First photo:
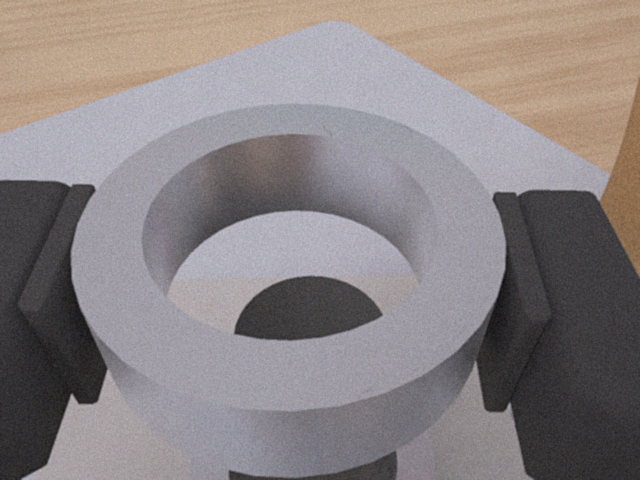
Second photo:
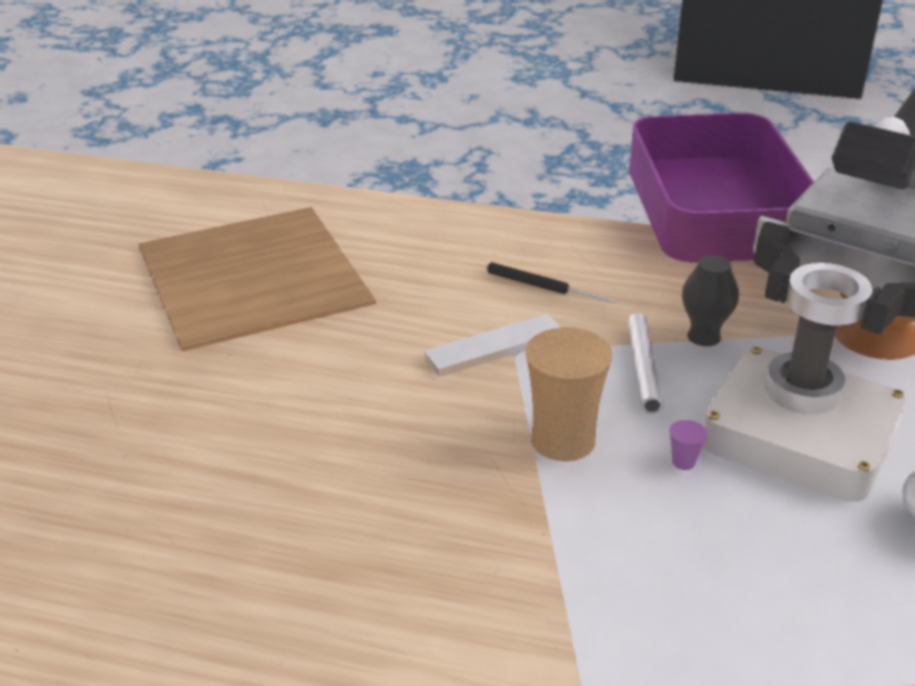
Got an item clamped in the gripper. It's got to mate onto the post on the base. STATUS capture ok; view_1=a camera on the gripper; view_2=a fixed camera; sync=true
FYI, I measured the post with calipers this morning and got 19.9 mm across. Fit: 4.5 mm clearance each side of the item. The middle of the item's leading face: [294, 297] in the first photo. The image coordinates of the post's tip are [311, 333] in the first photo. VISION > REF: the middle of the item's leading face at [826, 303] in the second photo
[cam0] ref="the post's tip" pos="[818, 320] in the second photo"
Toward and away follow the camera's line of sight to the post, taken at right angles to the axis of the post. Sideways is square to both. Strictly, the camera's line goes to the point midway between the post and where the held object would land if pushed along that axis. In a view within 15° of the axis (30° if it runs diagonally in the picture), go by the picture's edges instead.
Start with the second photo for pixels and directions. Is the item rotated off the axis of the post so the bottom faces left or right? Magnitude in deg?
0°

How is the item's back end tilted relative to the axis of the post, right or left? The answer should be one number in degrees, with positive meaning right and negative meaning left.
0

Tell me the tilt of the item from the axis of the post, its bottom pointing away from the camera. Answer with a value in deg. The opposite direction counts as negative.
0

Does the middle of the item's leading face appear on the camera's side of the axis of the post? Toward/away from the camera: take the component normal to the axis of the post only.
No
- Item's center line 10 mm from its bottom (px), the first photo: [292, 234]
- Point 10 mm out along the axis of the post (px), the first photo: [310, 282]
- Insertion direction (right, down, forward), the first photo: [-0.01, 0.70, 0.72]
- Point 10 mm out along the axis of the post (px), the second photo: [821, 305]
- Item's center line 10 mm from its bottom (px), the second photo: [830, 287]
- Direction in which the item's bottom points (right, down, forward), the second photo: [0.01, 0.81, 0.59]
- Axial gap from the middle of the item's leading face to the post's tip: 10.4 mm
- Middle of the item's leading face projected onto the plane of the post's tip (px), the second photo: [822, 319]
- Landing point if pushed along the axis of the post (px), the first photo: [297, 350]

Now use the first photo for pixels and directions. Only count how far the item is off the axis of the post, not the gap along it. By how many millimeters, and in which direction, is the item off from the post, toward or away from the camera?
2.5 mm toward the camera

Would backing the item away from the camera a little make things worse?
No
